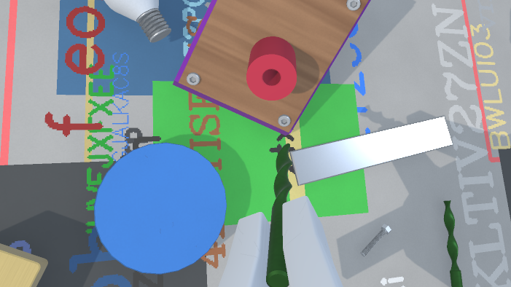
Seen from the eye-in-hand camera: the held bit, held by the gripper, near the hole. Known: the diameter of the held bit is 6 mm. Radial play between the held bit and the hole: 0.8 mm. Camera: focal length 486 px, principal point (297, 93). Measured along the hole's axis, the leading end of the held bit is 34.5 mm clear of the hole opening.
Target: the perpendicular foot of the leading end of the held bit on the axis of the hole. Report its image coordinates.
(269, 116)

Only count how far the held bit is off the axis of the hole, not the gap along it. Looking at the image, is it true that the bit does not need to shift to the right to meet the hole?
Yes

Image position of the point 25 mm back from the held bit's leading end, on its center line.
(283, 186)

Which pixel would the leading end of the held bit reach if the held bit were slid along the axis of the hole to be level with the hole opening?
(284, 107)

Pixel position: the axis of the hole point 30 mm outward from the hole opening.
(269, 110)

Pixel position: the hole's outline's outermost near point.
(271, 69)

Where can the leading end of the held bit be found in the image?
(285, 149)

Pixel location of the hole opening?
(271, 77)

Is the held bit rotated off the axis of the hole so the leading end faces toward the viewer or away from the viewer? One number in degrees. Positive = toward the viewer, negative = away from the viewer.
-4

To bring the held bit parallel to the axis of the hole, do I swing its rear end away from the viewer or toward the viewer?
Away

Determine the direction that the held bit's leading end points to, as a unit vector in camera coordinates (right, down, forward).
[0.00, -0.36, 0.93]

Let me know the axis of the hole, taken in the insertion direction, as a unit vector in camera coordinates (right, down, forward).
[-0.02, -0.42, 0.91]

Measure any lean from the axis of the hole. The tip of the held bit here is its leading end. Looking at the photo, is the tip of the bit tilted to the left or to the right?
To the right.

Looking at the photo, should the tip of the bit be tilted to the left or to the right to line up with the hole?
To the left.

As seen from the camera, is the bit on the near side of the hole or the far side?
far

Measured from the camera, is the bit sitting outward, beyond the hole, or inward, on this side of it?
Outward

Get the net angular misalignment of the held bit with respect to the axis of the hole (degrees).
4
